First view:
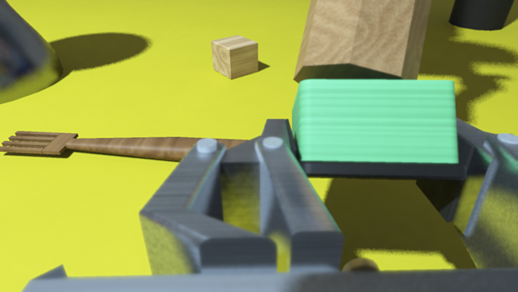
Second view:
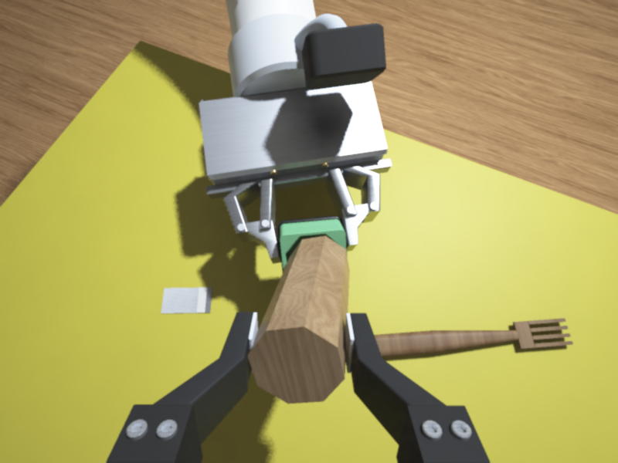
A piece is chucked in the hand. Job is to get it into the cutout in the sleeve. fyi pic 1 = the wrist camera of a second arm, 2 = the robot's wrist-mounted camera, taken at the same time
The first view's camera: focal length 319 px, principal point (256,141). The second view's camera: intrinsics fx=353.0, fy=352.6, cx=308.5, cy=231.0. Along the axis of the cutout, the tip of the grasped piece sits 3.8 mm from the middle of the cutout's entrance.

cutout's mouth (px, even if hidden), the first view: (358,99)
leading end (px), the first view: (350,86)
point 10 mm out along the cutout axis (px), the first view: (357,68)
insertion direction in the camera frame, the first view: [-0.02, 0.99, -0.12]
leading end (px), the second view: (319,263)
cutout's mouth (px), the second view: (314,262)
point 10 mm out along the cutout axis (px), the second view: (316,269)
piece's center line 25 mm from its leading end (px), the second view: (314,284)
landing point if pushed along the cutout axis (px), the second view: (318,261)
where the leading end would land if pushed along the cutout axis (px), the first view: (350,98)

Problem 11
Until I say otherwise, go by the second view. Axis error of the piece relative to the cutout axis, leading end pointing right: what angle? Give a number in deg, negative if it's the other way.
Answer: 11.6

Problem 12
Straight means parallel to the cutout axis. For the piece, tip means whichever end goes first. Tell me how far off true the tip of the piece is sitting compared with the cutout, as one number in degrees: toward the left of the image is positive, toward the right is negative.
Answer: -11.6°

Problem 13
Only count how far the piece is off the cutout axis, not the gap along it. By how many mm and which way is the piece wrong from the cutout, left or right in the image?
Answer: 3 mm right

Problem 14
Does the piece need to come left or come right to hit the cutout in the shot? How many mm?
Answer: Left, 3 mm
